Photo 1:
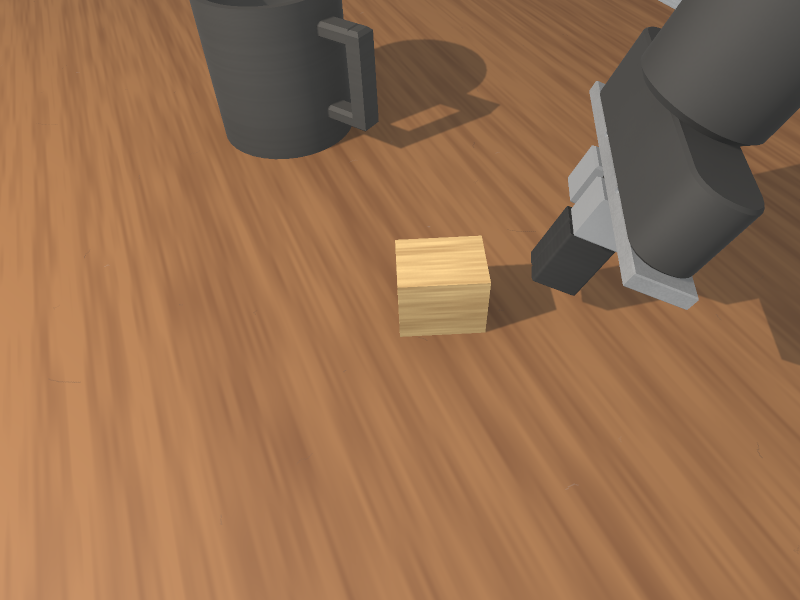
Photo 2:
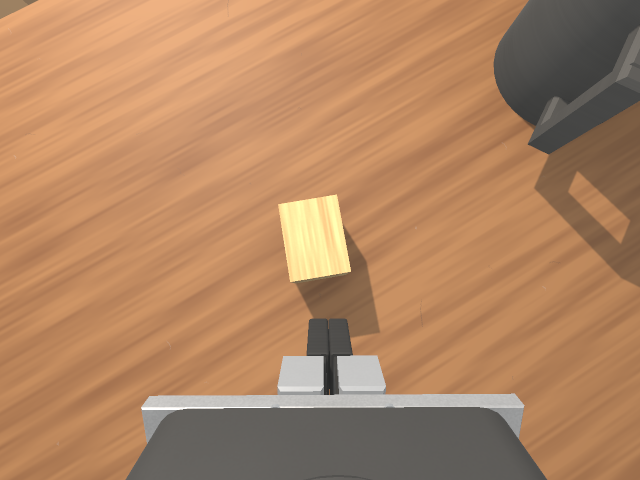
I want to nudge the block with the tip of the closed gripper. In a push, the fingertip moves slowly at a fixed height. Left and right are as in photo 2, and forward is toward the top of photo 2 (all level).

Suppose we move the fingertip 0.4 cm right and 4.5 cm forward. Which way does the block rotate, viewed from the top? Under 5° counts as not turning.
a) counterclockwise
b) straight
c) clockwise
a

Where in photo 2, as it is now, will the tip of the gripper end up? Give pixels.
(336, 244)

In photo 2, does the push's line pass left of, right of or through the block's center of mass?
Right of it

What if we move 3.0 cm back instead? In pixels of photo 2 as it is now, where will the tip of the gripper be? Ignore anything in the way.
(328, 404)
